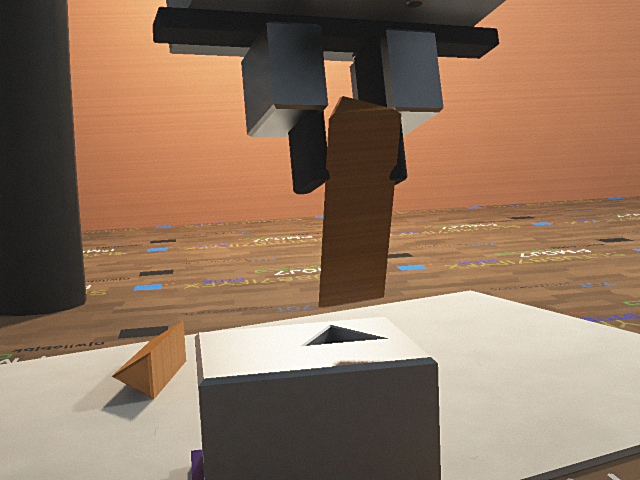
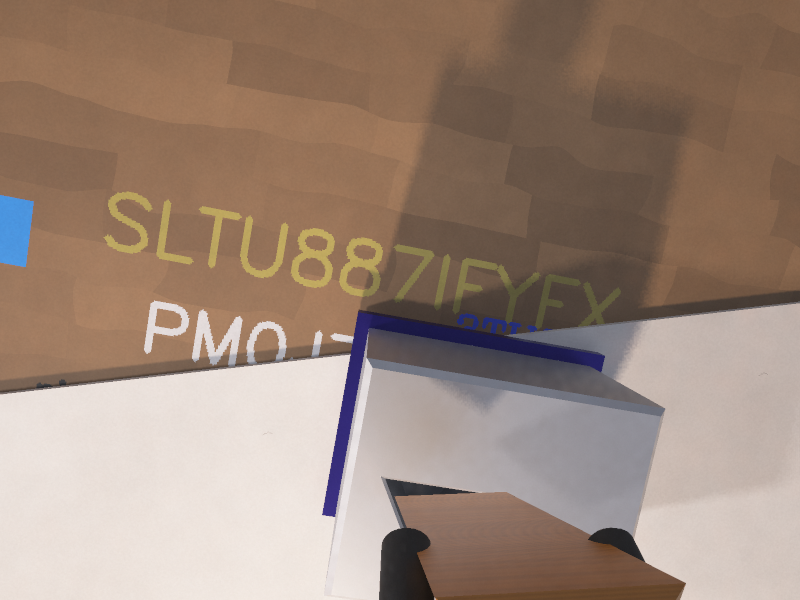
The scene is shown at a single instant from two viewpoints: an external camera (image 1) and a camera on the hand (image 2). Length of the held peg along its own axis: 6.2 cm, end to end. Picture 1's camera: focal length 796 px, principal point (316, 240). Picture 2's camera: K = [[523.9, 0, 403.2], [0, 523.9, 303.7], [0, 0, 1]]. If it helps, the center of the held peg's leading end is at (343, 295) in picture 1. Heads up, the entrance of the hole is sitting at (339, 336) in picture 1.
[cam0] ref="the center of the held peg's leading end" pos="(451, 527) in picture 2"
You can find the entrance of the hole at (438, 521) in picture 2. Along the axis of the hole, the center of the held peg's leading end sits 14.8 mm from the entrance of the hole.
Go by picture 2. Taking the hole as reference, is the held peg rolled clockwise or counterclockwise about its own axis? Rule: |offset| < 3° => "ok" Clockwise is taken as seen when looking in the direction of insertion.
counterclockwise

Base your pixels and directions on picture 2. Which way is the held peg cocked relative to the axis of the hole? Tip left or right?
left

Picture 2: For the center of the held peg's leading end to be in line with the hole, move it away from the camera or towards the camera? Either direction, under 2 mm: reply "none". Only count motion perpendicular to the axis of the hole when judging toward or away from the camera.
away

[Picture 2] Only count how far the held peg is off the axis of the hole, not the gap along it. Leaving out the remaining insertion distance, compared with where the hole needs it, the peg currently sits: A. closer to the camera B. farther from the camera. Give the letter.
A

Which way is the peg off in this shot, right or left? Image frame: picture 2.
It's off to the right.

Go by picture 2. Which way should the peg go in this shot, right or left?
It should go left.

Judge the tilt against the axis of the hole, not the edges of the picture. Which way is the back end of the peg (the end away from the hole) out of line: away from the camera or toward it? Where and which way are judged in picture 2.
Toward it

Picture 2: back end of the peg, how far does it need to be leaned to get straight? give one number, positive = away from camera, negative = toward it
+18°
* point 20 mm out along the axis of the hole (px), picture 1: (336, 275)
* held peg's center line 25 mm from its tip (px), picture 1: (348, 223)
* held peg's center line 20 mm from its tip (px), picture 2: (471, 552)
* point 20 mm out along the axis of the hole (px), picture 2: (451, 577)
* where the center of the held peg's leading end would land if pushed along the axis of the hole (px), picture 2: (441, 492)
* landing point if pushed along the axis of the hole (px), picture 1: (345, 341)

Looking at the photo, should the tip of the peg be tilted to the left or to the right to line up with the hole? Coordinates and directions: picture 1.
To the right.

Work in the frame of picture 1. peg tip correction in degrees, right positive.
6

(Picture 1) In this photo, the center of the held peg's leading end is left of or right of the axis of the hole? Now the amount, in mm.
1.9 mm right
